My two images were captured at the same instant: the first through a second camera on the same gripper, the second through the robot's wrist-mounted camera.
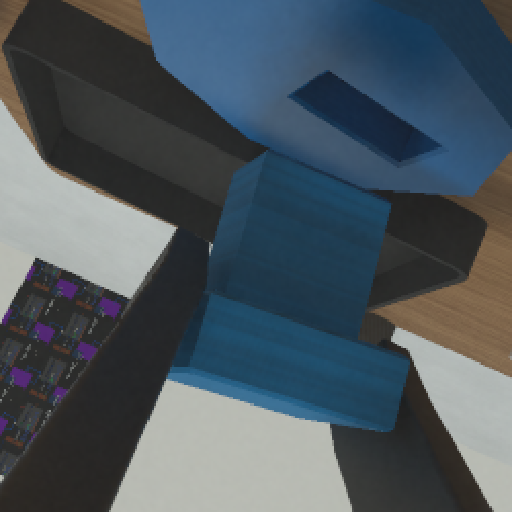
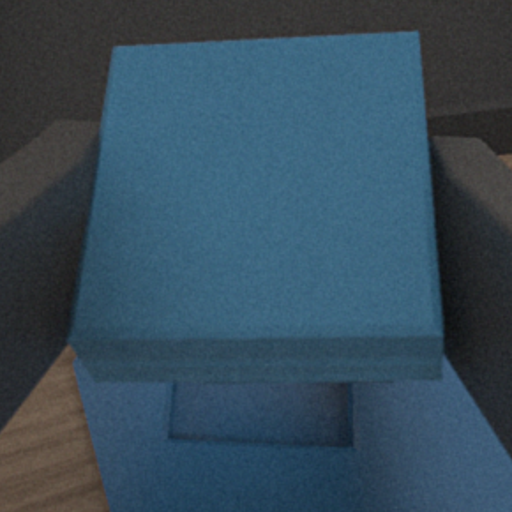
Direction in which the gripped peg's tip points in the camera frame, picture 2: [0.14, 0.63, 0.76]
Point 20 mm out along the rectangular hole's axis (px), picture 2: (265, 332)
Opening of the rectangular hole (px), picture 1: (365, 122)
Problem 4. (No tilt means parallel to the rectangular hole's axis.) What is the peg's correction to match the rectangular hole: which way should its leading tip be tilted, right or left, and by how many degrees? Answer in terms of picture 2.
Left, 8 degrees
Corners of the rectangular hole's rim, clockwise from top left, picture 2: (178, 324), (351, 332), (354, 445), (167, 436)
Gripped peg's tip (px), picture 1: (313, 182)
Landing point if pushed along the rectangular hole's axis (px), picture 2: (290, 372)
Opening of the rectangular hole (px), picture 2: (262, 382)
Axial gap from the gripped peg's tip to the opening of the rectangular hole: 18.6 mm
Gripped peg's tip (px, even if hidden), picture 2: (295, 326)
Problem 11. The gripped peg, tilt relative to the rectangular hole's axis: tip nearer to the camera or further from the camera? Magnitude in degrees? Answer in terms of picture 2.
Further, 4°
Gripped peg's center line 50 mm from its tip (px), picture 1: (254, 396)
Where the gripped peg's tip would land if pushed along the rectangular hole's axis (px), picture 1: (344, 113)
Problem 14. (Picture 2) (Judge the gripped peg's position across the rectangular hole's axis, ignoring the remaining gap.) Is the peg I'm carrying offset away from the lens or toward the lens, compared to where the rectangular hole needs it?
It's offset away from the lens.
